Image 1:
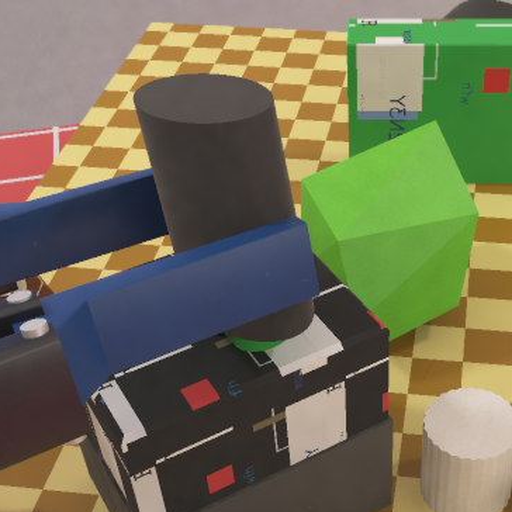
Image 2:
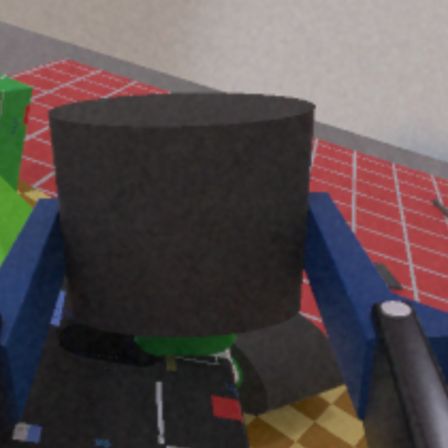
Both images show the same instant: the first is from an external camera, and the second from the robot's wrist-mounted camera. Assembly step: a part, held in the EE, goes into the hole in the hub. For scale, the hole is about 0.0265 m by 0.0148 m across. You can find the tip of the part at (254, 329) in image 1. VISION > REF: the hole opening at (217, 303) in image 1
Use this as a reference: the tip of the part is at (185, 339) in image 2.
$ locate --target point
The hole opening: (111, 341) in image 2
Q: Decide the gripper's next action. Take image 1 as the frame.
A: Swing the part's back end 5 deg to the right and 15 deg toward the viewer, pivoting on its tip. Twist it 3 deg anticlockwise, as seen from its back end. Shift the part 8.6 mm to the left and 16.8 mm away from the viewer. Then slide it straight in.
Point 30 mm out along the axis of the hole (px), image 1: (203, 210)
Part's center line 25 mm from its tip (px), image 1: (233, 240)
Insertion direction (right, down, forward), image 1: [0.00, 0.74, 0.67]
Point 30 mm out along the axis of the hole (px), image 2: (137, 238)
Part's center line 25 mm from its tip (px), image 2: (184, 253)
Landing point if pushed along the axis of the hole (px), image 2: (182, 350)
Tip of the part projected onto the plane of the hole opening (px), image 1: (255, 340)
